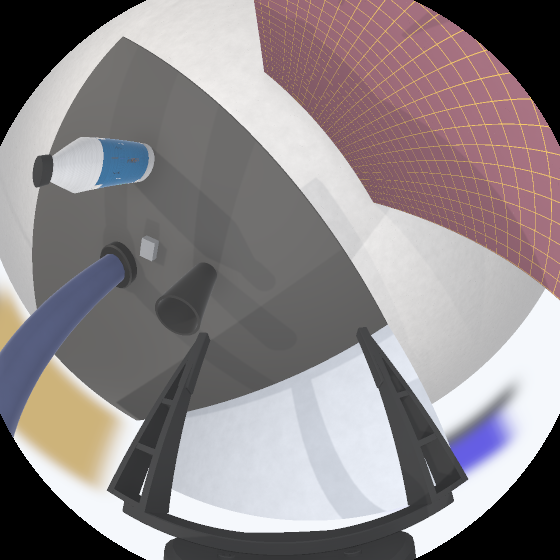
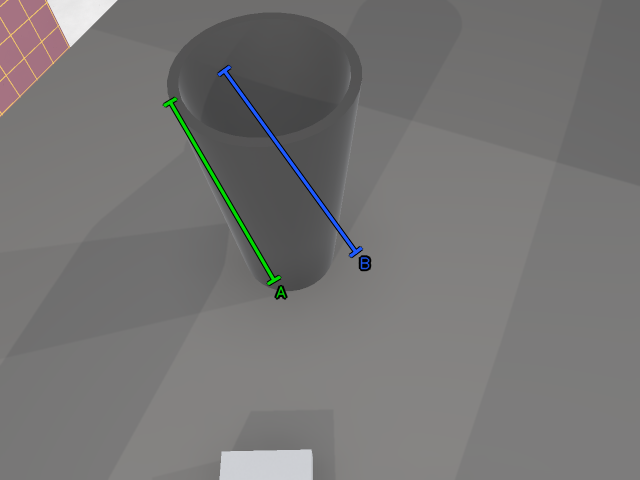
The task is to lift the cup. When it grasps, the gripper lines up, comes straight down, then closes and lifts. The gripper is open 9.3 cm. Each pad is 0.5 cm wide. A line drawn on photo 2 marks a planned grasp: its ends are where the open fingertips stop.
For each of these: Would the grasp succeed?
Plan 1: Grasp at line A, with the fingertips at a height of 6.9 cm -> No.
